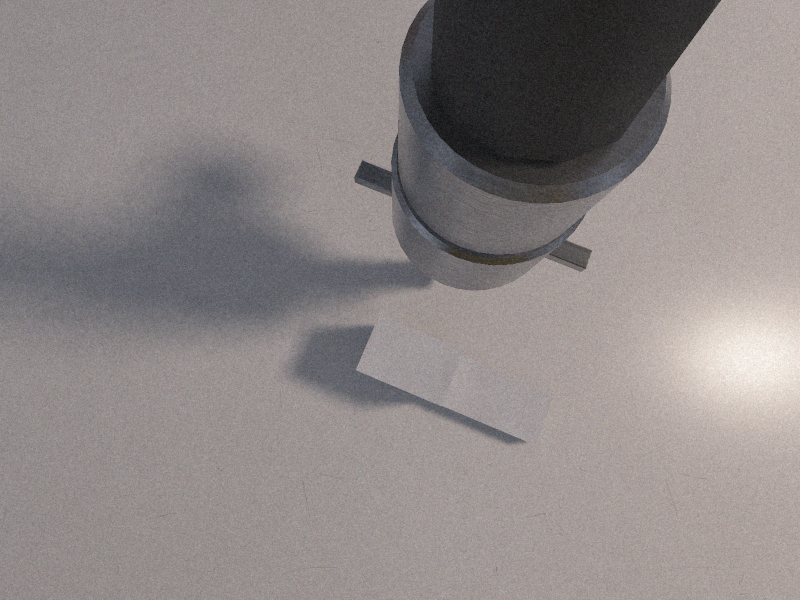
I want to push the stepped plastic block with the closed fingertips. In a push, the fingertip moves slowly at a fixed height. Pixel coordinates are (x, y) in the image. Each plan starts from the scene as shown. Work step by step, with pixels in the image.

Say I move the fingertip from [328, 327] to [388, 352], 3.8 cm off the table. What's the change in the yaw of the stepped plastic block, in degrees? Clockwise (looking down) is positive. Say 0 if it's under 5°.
Center of mass: [433, 372]
The line of the push goes through the center of mass.
That leaves almost no lever to turn it.
Answer: 0

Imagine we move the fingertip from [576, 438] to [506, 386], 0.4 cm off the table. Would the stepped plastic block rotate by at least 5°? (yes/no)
Center of mass: [433, 372]
Looking along the push, its line passes 2.2 cm right of the center of mass.
Pushing on the right turns it counterclockwise.
Answer: yes

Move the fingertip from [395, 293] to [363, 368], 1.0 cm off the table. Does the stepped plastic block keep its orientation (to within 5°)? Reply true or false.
Center of mass: [433, 372]
Looking along the push, its line passes 4.2 cm right of the center of mass.
Pushing on the right turns it counterclockwise.
Answer: false

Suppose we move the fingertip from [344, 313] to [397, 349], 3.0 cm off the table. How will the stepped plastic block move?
Center of mass: [433, 372]
Looking along the push, its line passes 0.1 cm right of the center of mass.
That leaves almost no lever to turn it.
Answer: It slides along with almost no turn.

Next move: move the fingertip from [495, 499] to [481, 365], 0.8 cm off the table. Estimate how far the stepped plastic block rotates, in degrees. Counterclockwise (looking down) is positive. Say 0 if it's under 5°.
Center of mass: [433, 372]
Looking along the push, its line passes 3.3 cm right of the center of mass.
Pushing on the right turns it counterclockwise.
Answer: 41
